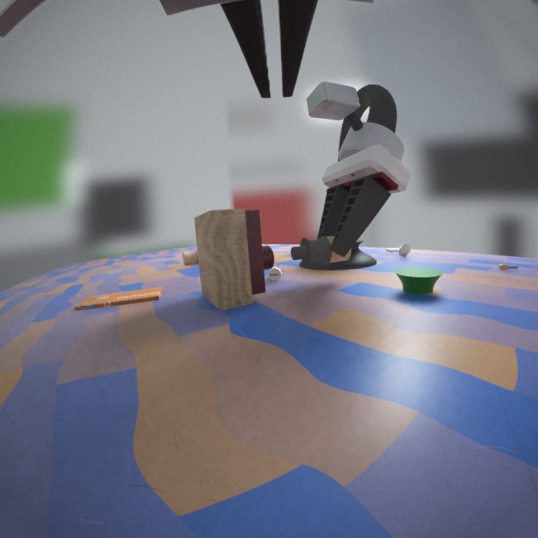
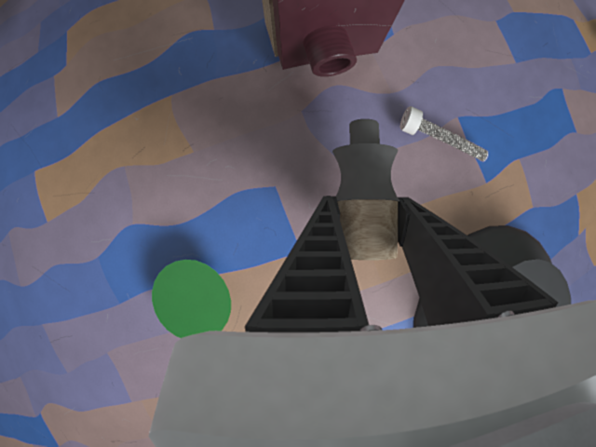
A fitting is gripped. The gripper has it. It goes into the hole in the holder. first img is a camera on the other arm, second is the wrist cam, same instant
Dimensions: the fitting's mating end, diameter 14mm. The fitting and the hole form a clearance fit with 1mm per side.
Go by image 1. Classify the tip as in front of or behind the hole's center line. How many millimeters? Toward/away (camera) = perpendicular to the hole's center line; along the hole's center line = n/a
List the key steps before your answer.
Image 1: tip at [292, 253], hole at [268, 257]
Image 2: tip at [364, 123], hole at [334, 66]
Let g be the gap along the axis, d the offset away from image 1's camera, and s the offset downward in image 1
s ≈ -0.4 mm
In image 1 it looks 25.3 mm out along the axis: 0.88 g - 0.47 d = 25.3
In image 2 it looks 5.0 mm across the axis (right is positive): 0.93 d - 0.38 s = 5.0
Solving: g = 31.5 mm, d = 5.2 mm
=> 5.2 mm behind

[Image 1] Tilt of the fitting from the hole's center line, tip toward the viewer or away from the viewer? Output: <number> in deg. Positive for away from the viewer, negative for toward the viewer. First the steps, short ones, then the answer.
Tip at [292, 253]
30 mm back along its center line: [319, 250]
If it were straight, that would be at [315, 250]
The difference has a component of 4.3 px toward the viewer
At about 0.58 px/mm, that's 4.3 / 0.58 = 7.4 mm
Its tail end leans asin(7.4 / 30) = 14° that way, so its tip points away from the viewer
=> 14

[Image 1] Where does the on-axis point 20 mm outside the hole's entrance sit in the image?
[286, 254]

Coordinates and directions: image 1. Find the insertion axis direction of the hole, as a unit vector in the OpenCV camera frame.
[-0.88, 0.14, -0.46]

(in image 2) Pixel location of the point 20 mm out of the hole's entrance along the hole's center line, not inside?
[346, 102]

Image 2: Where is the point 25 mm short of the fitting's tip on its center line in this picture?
[365, 175]

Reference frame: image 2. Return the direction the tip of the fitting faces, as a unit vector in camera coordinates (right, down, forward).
[0.00, -1.00, 0.00]

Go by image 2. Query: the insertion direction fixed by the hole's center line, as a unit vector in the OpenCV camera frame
[-0.25, -0.97, -0.01]

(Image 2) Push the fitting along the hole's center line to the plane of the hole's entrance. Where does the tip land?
[345, 65]

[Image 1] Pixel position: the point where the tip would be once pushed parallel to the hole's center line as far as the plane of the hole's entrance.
[265, 257]
